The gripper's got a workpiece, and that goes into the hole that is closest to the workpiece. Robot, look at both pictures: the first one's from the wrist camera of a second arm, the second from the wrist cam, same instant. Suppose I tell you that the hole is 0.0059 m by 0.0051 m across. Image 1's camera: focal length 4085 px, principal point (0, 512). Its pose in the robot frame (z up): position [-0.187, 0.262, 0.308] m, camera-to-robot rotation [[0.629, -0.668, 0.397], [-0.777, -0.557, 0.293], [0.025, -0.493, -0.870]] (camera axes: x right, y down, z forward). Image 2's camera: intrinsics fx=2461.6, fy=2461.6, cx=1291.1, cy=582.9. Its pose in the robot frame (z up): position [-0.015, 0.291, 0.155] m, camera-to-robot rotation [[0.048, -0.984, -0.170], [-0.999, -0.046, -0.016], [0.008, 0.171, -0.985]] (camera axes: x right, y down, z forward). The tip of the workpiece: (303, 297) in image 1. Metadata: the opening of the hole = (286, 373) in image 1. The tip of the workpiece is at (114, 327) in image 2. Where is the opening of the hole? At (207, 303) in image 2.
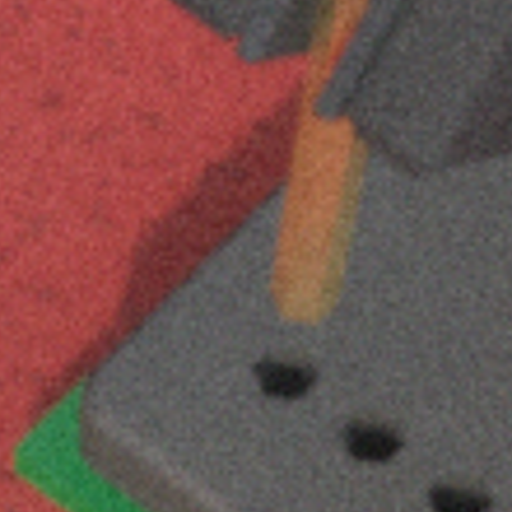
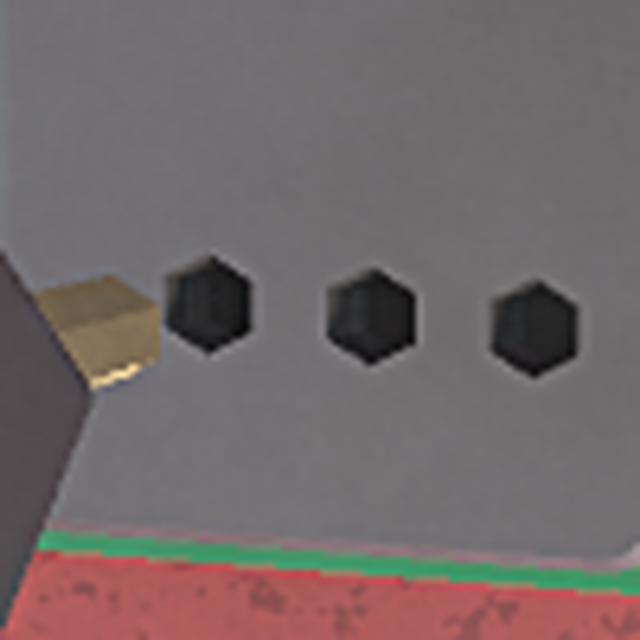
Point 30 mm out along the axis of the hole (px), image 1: (319, 173)
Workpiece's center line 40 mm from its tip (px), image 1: (353, 30)
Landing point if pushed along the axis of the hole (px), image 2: (220, 311)
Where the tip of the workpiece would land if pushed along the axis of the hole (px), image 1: (289, 381)
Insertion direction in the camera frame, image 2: [-0.01, -0.17, 0.99]
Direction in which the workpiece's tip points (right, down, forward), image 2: [-0.04, -0.22, 0.98]
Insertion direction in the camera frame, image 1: [-0.03, 0.49, 0.87]
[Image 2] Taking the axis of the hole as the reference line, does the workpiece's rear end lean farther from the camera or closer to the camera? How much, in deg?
Closer, 1°
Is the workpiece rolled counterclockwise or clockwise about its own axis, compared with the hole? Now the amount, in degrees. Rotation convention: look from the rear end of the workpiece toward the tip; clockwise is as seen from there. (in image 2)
Clockwise, 2°
